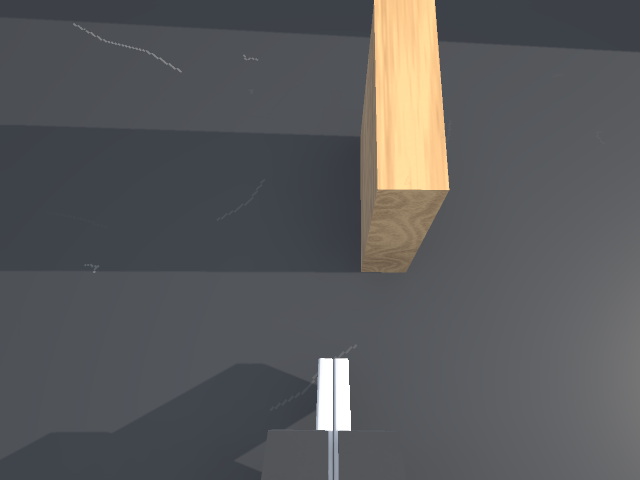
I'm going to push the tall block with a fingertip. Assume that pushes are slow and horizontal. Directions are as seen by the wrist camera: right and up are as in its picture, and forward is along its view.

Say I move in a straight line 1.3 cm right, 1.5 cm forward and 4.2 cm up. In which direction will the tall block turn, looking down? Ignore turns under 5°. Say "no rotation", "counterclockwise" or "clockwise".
no rotation
